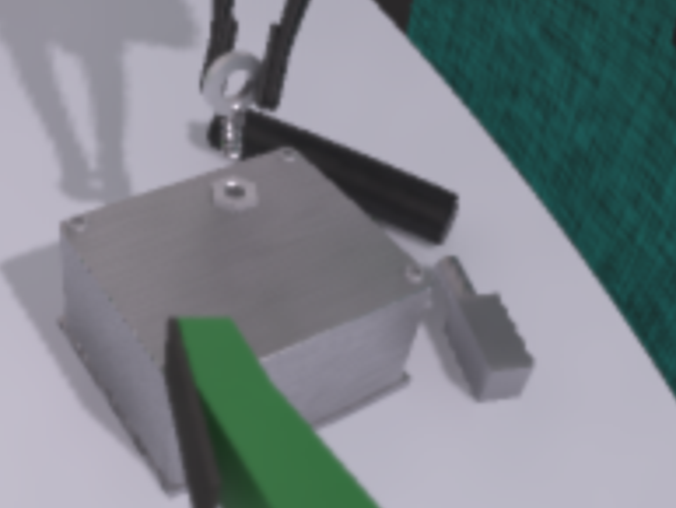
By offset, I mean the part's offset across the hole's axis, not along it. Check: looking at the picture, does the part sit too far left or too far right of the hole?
Too far left

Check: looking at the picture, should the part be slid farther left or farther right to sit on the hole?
Farther right

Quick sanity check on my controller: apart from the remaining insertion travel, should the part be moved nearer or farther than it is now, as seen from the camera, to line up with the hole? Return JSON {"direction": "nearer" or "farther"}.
{"direction": "nearer"}

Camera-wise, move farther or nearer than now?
Nearer

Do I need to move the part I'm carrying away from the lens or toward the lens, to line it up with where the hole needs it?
I need to move it toward the lens.
